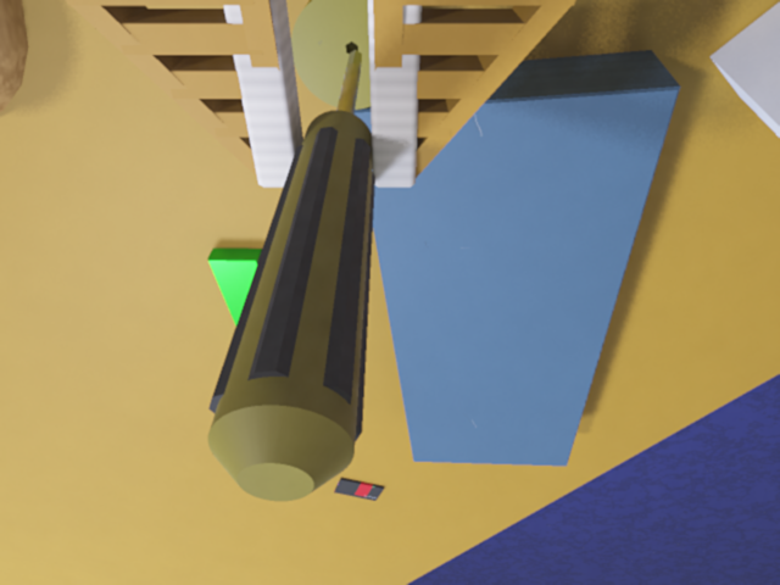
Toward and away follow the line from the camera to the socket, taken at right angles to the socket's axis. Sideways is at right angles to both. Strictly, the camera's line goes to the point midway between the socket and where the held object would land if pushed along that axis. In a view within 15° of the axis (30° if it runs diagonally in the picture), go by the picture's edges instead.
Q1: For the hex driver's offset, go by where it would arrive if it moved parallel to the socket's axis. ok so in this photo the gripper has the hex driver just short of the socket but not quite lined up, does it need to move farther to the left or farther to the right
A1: farther to the left
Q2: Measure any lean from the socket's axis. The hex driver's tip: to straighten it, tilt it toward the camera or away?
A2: Toward, by 6°.
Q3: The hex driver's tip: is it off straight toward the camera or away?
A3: Away, by 6°.
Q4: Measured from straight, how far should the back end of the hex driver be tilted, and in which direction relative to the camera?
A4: 6°, away from the camera
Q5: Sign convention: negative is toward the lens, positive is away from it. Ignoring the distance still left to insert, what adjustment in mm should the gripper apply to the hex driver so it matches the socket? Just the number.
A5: 1.7
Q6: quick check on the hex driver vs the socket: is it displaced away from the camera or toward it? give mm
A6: toward the camera, 1.7 mm
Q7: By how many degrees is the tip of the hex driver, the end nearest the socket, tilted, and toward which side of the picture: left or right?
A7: 3° to the left
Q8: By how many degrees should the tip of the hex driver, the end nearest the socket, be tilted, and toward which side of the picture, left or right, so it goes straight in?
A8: 3° to the right
